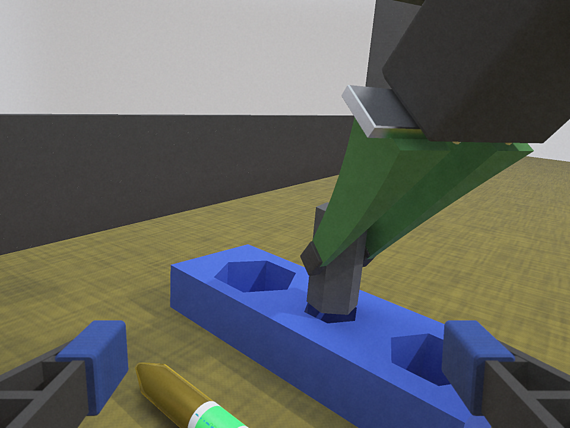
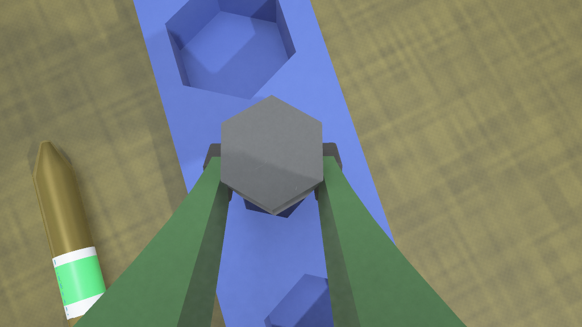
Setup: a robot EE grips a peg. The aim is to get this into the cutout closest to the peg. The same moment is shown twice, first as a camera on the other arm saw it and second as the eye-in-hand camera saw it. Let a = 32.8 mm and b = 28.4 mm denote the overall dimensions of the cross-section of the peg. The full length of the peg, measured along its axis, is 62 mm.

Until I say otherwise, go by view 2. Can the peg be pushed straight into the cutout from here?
No. Roll the peg 17° counterclockwise, as seen from its rear end. Then push it straight in.
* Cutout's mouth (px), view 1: [330, 309]
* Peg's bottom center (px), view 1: [331, 303]
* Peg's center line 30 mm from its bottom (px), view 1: [337, 259]
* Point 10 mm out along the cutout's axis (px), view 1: [332, 295]
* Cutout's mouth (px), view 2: [274, 178]
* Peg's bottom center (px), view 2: [274, 177]
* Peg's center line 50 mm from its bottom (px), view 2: [272, 158]
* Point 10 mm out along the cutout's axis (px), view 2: [274, 175]
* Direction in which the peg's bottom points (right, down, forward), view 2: [-0.02, 0.15, 0.99]
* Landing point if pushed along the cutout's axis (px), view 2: [274, 178]
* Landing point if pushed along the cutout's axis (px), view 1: [331, 310]
